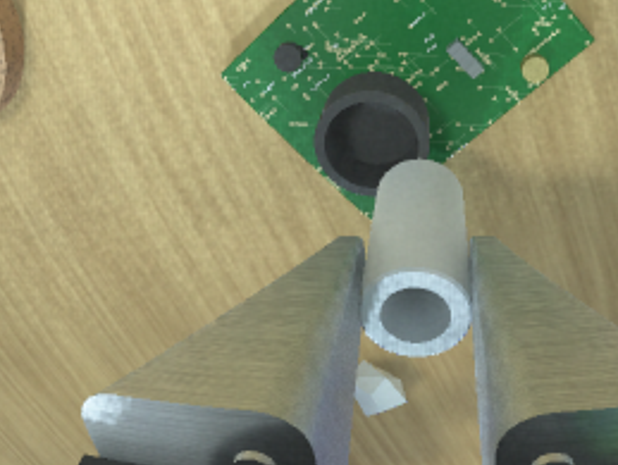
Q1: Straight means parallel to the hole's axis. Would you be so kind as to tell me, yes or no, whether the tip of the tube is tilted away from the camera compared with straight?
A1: Yes
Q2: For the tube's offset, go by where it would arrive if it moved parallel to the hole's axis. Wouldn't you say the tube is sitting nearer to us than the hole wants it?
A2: No
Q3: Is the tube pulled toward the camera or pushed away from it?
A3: pushed
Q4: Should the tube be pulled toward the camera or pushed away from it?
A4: pulled
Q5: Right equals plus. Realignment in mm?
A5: -13 mm
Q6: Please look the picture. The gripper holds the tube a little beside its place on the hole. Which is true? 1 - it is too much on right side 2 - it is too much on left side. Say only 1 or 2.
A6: 1
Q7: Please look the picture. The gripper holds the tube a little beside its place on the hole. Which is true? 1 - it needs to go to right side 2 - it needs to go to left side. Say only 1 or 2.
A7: 2
